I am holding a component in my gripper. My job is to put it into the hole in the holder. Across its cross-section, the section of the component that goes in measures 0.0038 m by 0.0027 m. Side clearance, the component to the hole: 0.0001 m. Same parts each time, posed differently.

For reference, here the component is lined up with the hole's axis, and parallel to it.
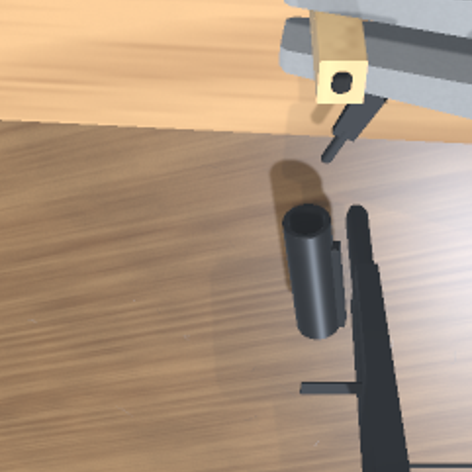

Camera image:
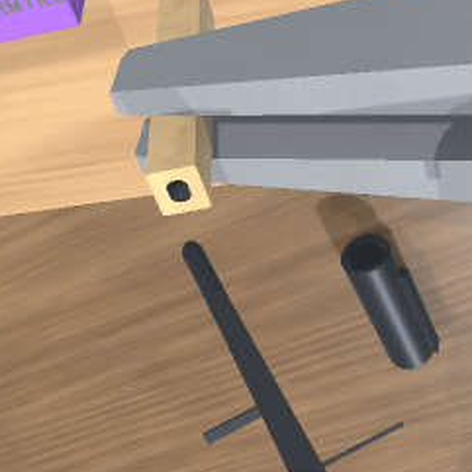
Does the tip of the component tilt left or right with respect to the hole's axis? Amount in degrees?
20.6° left

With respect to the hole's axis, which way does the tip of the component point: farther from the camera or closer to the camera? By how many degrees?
6.1° farther

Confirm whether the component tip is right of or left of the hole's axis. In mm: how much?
1.8 mm right
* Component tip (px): (190, 248)
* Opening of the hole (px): (178, 191)
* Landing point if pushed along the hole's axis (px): (192, 202)

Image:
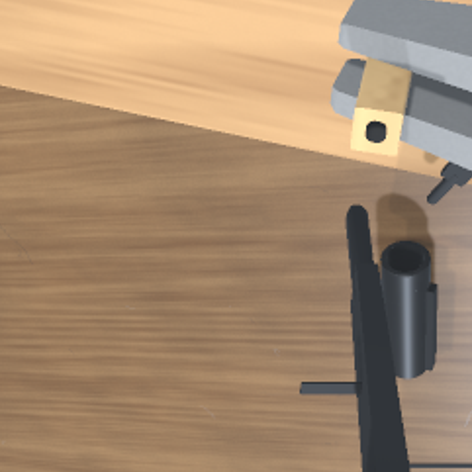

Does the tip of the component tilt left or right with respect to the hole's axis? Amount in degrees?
13.3° left
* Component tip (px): (355, 211)
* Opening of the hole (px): (376, 132)
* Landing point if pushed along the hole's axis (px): (377, 112)

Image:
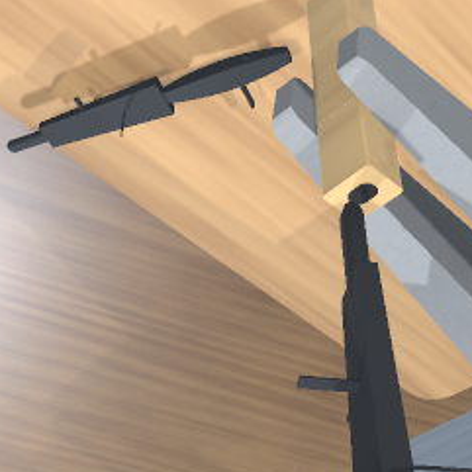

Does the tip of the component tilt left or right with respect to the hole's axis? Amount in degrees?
0.4° left

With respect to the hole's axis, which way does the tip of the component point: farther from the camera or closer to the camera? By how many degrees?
0.5° closer

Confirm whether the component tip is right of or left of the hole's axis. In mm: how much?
1.7 mm left
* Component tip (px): (350, 208)
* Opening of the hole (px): (362, 194)
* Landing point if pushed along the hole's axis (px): (349, 203)

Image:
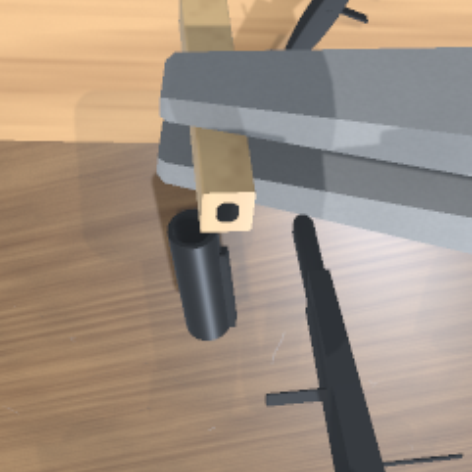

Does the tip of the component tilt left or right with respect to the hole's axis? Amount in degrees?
1.6° left

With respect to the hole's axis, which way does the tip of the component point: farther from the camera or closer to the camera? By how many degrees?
6.6° farther

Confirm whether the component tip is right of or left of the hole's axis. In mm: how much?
9.3 mm right
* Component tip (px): (301, 221)
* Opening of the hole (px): (227, 212)
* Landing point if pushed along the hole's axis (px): (298, 203)

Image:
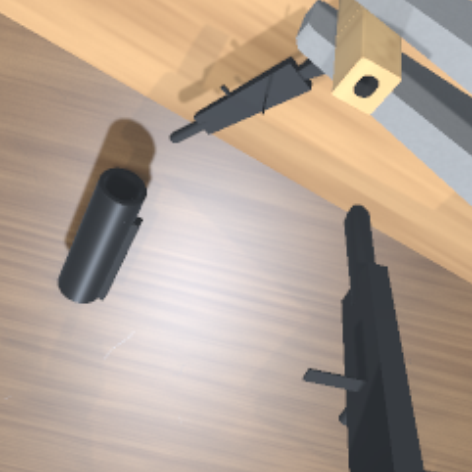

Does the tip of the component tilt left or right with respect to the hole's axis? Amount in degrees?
6.3° left

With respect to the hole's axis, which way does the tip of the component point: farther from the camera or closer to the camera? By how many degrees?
1.5° closer

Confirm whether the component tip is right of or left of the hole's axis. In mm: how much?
0.7 mm left
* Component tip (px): (355, 211)
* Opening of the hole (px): (366, 86)
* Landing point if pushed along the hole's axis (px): (361, 92)

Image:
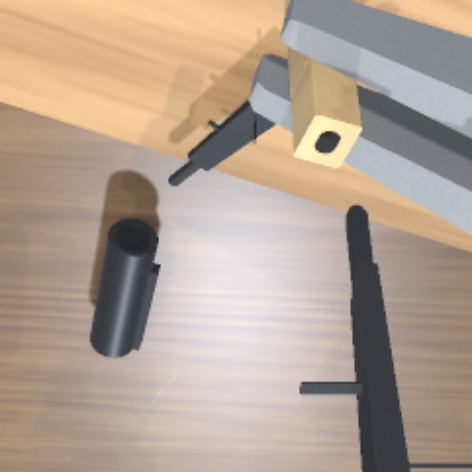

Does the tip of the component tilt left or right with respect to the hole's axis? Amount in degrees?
0.0°

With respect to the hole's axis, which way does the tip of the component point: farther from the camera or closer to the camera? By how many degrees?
0.0°

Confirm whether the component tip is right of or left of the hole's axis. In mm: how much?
2.8 mm right
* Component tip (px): (355, 211)
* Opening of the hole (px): (327, 142)
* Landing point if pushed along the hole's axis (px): (348, 148)

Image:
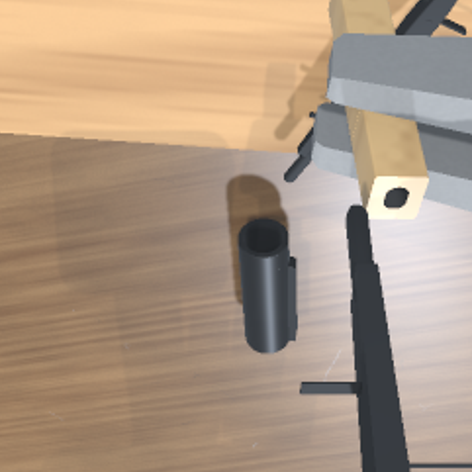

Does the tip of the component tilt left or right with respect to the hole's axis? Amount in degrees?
2.3° right

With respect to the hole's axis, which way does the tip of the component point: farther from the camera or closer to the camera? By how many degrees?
4.1° farther

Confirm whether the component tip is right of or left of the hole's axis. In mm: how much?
5.3 mm left
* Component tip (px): (355, 211)
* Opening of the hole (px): (396, 198)
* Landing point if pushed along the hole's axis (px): (355, 210)
